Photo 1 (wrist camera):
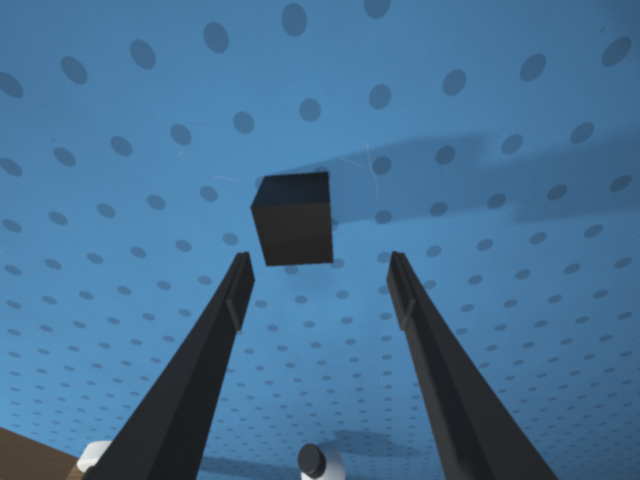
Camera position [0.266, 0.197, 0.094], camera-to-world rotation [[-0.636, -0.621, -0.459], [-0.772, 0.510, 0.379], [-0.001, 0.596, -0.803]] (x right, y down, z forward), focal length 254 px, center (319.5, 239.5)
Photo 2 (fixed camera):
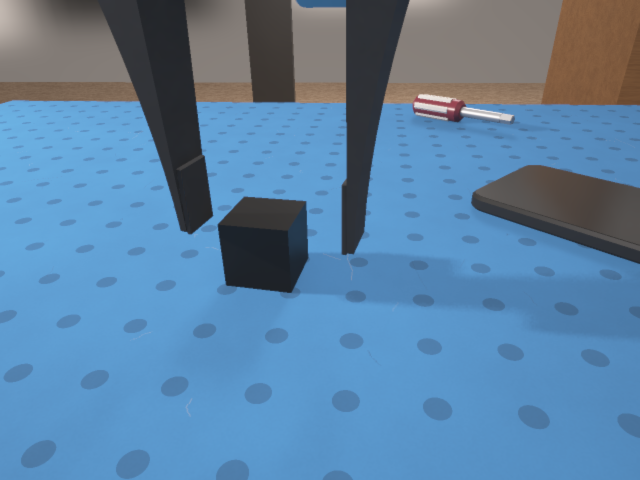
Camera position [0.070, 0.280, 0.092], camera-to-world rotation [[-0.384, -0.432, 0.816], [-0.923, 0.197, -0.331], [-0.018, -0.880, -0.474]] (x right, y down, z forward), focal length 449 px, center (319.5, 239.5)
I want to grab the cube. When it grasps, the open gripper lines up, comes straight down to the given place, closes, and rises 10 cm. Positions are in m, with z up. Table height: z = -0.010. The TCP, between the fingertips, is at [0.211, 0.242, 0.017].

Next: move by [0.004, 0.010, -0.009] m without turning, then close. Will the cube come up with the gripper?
Yes.
